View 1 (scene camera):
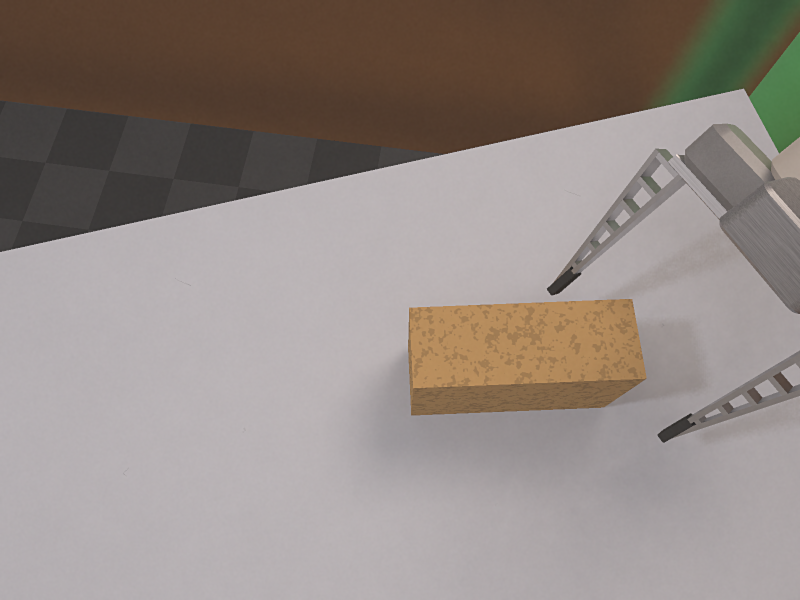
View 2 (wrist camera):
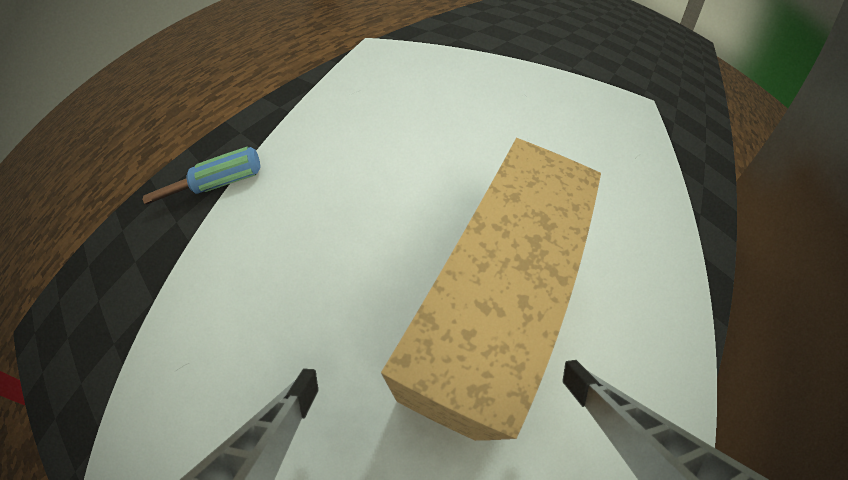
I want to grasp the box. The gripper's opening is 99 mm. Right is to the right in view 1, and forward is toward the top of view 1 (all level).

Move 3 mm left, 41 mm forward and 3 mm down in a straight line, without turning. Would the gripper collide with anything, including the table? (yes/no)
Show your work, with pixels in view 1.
Path of the gripper's tip: [605, 360] to [591, 297]
Height above the table: 53 mm to 50 mm
Nothing is in the way.
Answer: no
